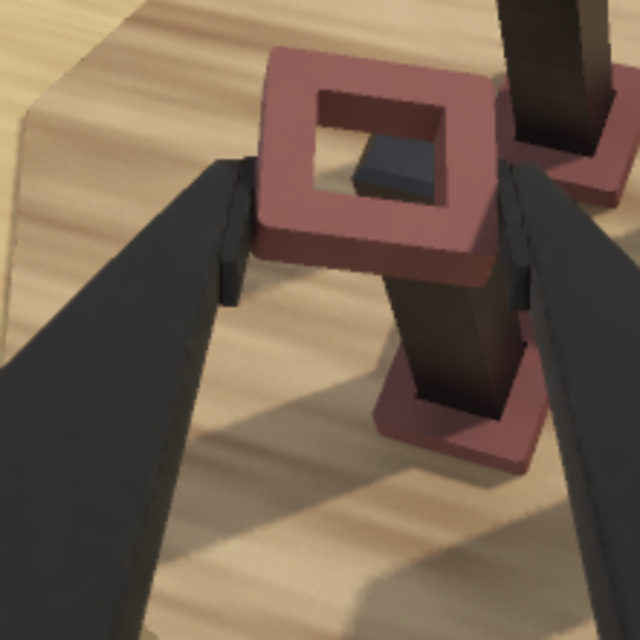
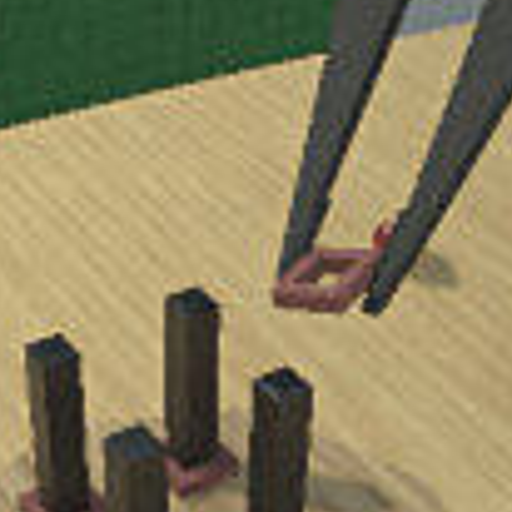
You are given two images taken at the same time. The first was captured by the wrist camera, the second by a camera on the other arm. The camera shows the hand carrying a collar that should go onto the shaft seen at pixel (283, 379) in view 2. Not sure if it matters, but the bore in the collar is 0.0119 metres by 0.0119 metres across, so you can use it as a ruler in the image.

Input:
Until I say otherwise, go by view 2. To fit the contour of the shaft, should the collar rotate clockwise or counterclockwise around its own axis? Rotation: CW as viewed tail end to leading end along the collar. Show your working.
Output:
Across its leading end, its midline runs from (297, 286) to (366, 291)
Matched to the shaft, that would run from (306, 278) to (356, 299)
So it's rolled about 20° counterclockwise
Final answer: clockwise
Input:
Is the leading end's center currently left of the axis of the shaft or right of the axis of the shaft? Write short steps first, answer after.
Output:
Leading end at (331, 288), shaft at (283, 379)
Gap along the axis ≈ 18.8 mm
Pushed straight on, it lands at (326, 350)
Its miss has a component of 40.3 px right
Scale that way ≈ 4.02 px/mm
Offset = 40.3 / 4.02 = 10.0 mm
Final answer: right
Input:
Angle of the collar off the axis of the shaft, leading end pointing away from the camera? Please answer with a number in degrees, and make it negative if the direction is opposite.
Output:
-4
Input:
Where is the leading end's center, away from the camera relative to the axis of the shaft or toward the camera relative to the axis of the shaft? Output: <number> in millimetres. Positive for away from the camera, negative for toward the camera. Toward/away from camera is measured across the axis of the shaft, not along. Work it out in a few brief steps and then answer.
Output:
View 2: leading end at (331, 288), shaft at (283, 379)
View 1: leading end at (370, 182), shaft at (415, 141)
Let g be the gap along the axis, d the offset away from view 2's camera, and s the offset to the right in view 2
s ≈ 10.0 mm
In view 2 it looks 22.9 mm out along the axis: 0.79 g + 0.61 d - 0.01 s = 22.9
In view 1 it looks -2.7 mm out along the axis: 0.56 g - 0.78 d - 0.28 s = -2.7
Solving: g = 18.8 mm, d = 13.4 mm
Final answer: 13.4
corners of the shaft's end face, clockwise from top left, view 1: (391, 100), (467, 117), (440, 184), (363, 166)
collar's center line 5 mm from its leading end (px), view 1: (381, 147)
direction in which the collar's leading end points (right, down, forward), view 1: [-0.18, 0.62, 0.76]
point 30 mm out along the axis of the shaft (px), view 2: (289, 277)
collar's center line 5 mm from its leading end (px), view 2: (325, 271)
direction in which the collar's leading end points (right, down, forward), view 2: [0.34, 0.83, 0.44]
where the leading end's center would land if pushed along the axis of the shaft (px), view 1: (399, 280)
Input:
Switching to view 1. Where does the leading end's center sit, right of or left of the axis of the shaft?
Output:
left
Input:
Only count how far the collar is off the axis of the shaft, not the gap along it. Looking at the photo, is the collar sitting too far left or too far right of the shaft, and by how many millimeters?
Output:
Too far left, 5.3 mm
